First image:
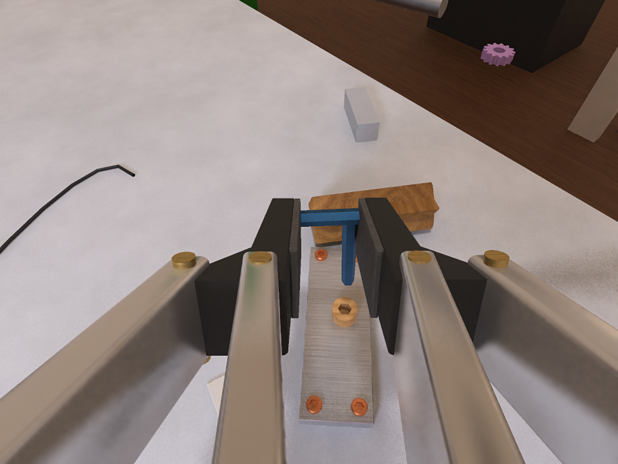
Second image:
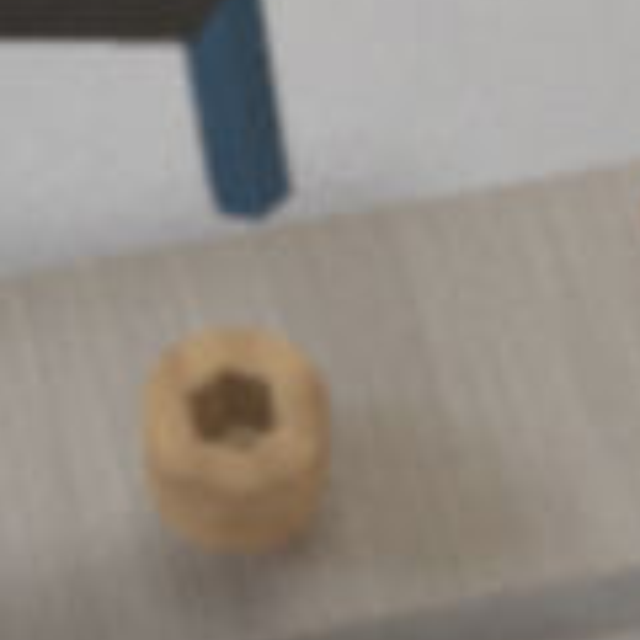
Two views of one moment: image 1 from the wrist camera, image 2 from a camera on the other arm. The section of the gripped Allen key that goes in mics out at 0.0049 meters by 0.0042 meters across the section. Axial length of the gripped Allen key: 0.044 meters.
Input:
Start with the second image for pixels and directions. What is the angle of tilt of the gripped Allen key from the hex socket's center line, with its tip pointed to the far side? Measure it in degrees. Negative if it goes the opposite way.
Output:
-1
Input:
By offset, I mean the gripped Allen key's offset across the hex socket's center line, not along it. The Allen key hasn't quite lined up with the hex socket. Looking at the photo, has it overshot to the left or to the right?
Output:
It has overshot to the right.
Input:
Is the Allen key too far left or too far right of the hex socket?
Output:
right
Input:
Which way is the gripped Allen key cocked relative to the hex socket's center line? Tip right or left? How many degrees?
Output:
right, 6 deg
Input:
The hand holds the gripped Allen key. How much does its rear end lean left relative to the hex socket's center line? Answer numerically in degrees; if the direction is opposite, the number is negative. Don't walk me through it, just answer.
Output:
+6
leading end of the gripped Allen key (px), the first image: (347, 280)
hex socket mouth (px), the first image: (344, 308)
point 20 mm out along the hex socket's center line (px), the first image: (347, 284)
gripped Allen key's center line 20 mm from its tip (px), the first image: (348, 254)
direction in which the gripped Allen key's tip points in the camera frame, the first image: [0.07, 0.55, 0.83]
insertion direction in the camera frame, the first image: [0.02, 0.62, 0.78]
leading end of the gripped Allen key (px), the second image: (249, 190)
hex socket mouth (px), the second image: (235, 407)
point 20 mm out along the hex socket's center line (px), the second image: (233, 203)
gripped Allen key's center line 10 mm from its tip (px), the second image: (230, 75)
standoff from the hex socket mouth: 20.9 mm
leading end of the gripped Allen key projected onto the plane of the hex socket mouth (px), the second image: (251, 404)
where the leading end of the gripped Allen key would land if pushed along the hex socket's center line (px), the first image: (344, 306)
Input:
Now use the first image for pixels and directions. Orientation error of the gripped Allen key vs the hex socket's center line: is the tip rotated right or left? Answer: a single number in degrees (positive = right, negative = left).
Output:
+2
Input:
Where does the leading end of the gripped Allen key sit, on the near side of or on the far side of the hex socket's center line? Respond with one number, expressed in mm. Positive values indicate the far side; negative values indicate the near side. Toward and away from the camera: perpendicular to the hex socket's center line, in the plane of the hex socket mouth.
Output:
+0.9
